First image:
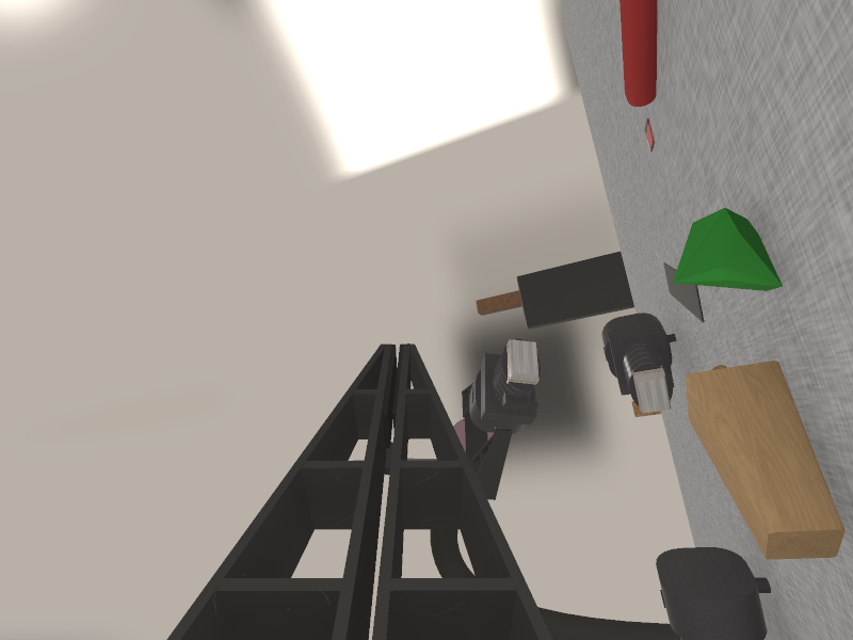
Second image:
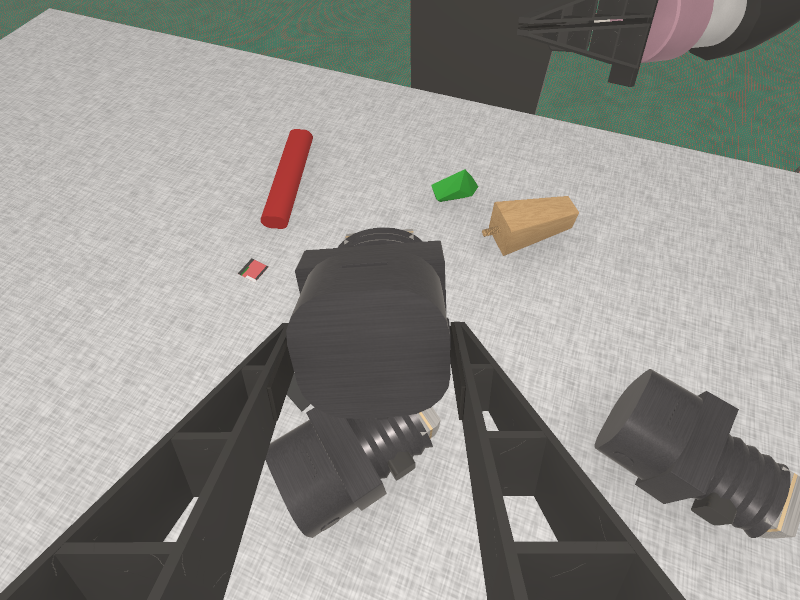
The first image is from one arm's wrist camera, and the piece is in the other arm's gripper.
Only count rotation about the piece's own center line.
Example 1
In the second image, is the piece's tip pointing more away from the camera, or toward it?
away

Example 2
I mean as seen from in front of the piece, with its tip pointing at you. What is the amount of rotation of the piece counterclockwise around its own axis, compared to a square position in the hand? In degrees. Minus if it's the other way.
-4

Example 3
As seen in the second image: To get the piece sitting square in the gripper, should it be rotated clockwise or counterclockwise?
clockwise

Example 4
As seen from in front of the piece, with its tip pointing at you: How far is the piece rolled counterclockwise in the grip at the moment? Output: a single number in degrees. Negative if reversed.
-4

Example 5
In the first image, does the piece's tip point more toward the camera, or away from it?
toward
